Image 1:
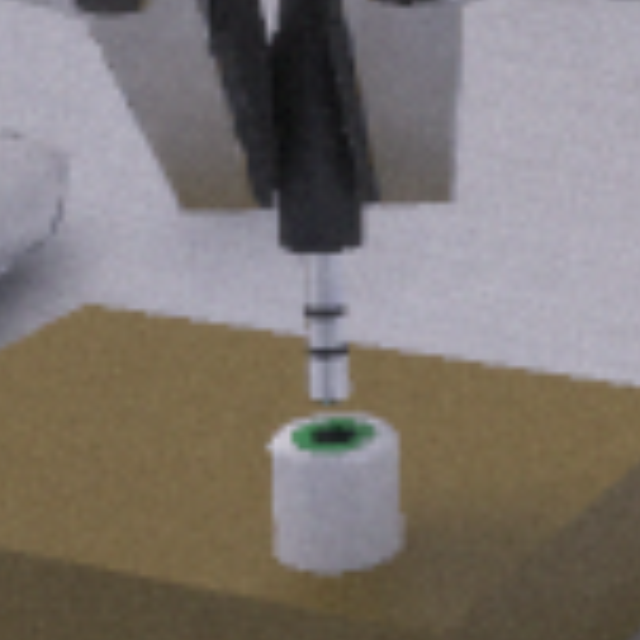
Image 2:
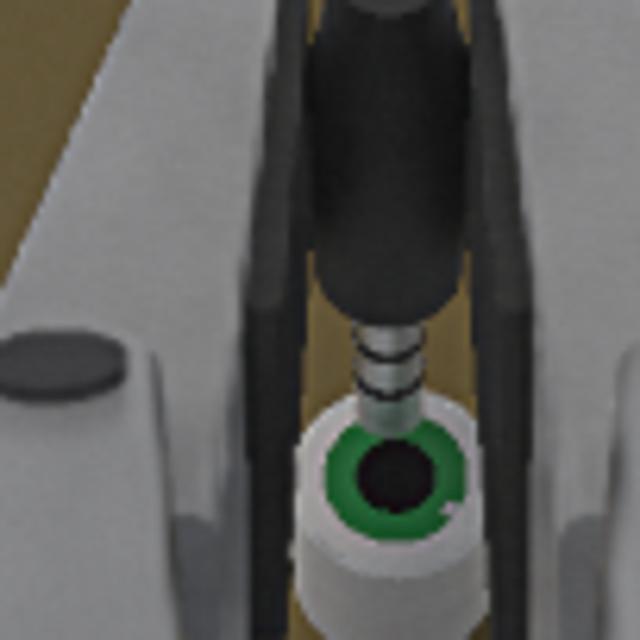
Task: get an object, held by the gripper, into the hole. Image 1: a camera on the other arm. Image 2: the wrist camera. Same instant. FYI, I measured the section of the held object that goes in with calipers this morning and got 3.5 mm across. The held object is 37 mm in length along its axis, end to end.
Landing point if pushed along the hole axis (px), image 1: [331, 425]
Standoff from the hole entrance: 2.4 mm
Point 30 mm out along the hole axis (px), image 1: [316, 91]
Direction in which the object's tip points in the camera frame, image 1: [0.02, 0.98, 0.20]
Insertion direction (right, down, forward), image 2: [0.00, 0.66, 0.75]
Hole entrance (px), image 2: [395, 476]
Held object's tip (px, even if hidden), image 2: [389, 412]

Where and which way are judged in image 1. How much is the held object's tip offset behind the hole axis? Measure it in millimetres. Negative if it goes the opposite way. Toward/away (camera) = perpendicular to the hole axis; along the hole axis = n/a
+2.3
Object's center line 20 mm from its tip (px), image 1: [319, 172]
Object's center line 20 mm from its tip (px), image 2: [389, 192]
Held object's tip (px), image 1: [330, 399]
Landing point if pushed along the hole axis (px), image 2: [389, 435]
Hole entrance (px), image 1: [333, 435]

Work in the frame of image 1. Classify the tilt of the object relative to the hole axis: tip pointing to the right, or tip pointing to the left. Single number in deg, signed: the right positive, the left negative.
0
